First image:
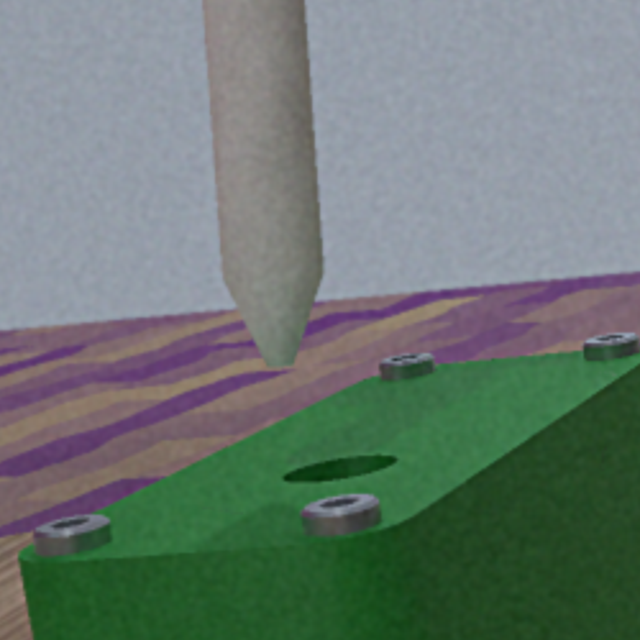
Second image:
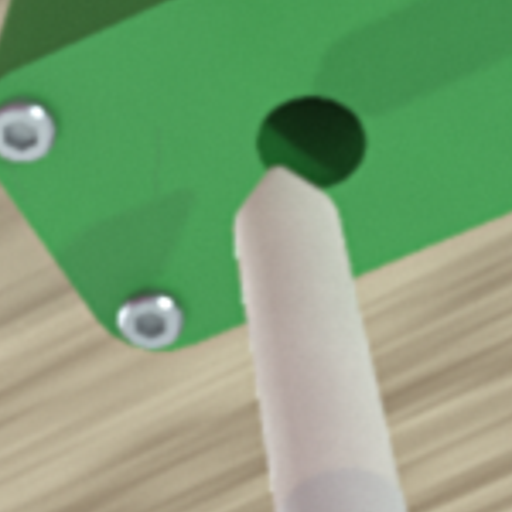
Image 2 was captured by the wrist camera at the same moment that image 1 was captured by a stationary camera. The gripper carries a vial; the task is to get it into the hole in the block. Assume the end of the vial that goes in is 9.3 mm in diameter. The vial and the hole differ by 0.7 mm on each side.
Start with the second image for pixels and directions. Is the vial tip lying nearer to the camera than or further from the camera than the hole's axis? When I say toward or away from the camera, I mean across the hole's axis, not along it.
Nearer
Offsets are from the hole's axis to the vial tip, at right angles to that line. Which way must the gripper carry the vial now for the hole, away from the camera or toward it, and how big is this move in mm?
Away from the camera, 2.4 mm.
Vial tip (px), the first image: (280, 366)
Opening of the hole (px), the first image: (340, 468)
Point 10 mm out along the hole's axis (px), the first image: (323, 363)
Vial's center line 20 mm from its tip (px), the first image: (264, 149)
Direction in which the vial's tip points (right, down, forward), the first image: [0.07, 1.00, 0.04]
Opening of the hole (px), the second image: (311, 143)
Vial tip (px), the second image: (277, 178)
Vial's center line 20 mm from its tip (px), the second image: (300, 302)
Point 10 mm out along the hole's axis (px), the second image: (310, 199)
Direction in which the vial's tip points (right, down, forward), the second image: [-0.15, -0.50, 0.85]
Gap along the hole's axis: 10.3 mm
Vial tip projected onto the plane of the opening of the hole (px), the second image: (280, 121)
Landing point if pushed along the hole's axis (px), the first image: (298, 475)
